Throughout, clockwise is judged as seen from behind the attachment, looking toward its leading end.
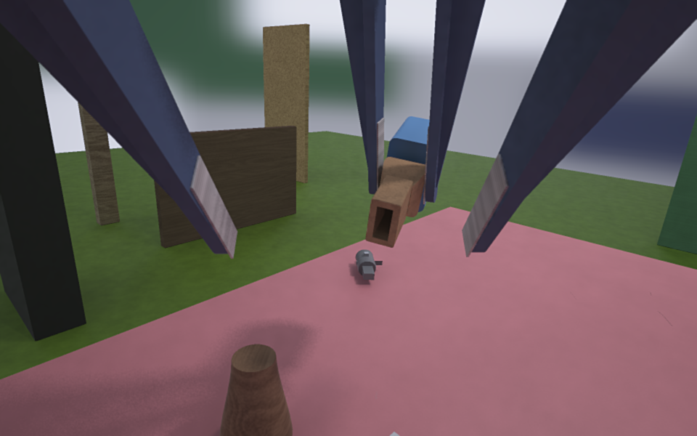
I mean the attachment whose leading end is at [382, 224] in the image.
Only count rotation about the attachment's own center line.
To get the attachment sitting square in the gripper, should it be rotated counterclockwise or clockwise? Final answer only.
Clockwise
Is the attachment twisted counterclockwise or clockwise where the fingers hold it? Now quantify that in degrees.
8.1 deg counterclockwise
